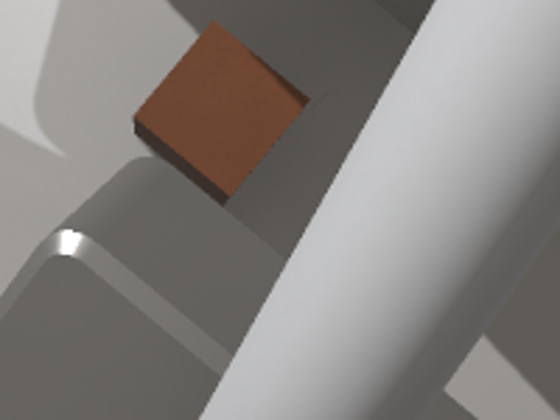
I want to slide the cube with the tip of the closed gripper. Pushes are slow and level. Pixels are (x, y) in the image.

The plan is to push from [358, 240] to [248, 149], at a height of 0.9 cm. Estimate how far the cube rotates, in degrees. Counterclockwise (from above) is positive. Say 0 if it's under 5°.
0
